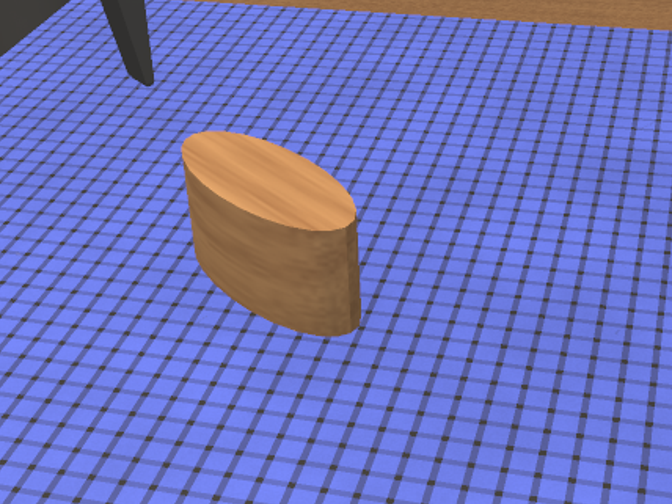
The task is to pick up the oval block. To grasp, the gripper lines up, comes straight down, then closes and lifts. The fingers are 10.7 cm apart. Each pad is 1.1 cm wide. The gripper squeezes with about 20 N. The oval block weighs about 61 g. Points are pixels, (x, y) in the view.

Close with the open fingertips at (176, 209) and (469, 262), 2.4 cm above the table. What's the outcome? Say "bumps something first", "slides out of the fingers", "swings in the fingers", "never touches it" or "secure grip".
secure grip
